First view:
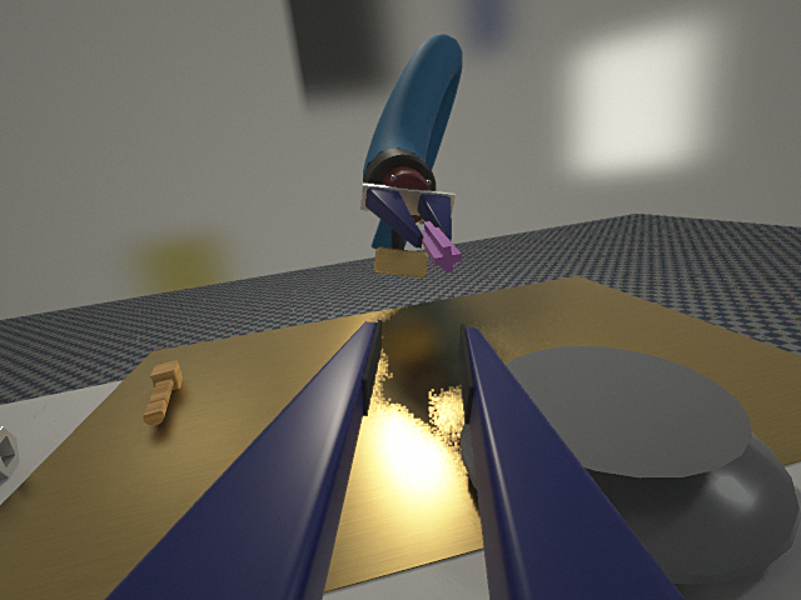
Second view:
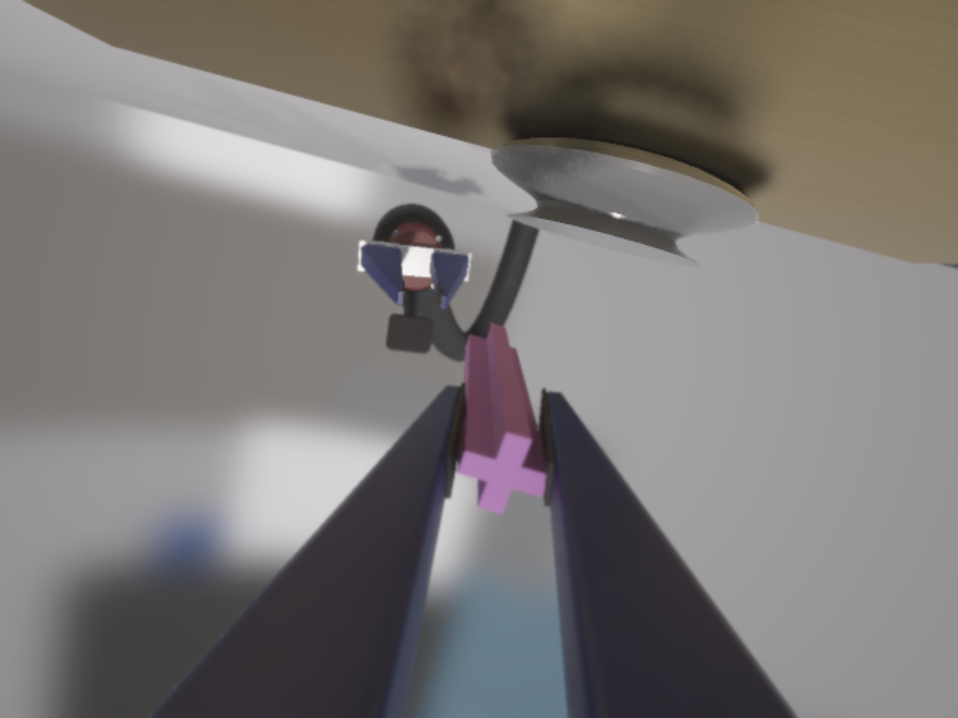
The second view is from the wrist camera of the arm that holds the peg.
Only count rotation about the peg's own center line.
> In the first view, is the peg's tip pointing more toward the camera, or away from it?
toward
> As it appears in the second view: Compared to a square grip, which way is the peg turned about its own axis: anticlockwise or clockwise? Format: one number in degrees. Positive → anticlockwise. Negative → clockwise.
-16
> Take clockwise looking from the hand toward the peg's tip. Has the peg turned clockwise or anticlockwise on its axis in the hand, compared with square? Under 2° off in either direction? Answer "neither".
clockwise
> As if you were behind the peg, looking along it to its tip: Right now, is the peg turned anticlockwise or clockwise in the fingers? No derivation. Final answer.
clockwise
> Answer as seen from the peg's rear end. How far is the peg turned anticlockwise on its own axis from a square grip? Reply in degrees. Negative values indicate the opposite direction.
-16
